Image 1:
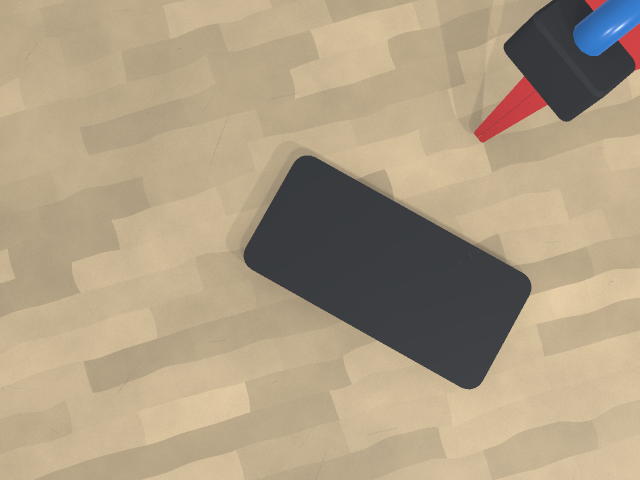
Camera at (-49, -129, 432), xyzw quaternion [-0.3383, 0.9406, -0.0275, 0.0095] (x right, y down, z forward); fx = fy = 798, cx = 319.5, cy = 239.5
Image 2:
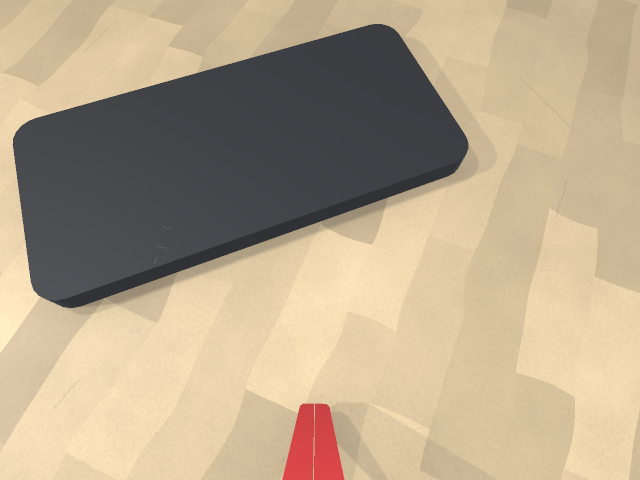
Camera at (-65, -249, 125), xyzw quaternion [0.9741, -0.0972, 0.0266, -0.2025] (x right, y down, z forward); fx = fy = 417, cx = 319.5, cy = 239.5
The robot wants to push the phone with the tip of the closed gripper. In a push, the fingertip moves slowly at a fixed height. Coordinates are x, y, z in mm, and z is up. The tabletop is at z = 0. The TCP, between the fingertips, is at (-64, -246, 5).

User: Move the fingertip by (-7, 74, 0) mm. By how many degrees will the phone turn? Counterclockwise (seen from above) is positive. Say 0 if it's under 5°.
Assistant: 0

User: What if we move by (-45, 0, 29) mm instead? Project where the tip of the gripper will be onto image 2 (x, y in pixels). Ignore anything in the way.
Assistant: (85, 457)
